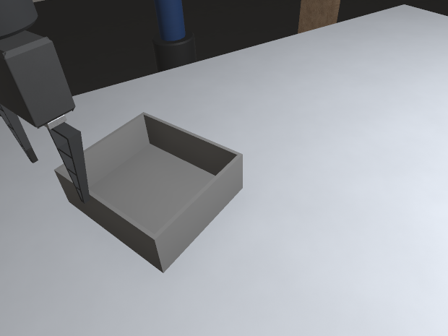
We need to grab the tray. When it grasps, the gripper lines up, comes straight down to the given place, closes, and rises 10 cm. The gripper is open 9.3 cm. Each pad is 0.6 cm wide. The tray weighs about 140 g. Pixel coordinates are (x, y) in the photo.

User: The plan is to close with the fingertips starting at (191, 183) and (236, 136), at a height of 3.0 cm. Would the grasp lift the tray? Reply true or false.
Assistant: true
